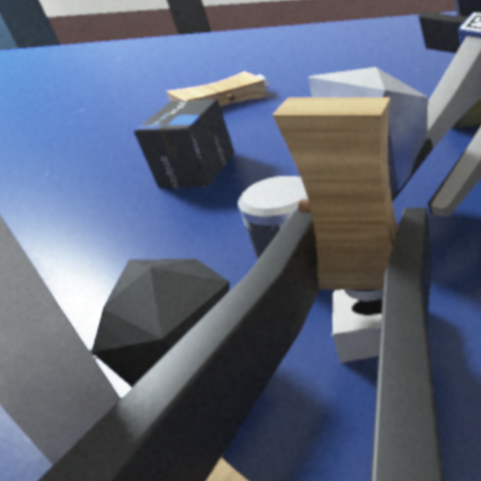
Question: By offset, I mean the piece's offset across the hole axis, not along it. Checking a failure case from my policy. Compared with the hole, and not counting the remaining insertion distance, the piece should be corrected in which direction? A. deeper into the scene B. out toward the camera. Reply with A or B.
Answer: A

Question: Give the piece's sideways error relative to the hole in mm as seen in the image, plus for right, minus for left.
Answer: -1.2 mm

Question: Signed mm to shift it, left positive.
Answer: -1.2 mm

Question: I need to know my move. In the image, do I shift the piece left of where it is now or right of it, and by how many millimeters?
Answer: Right of it, 1.2 mm

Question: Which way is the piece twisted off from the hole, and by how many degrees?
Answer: Clockwise, 14°
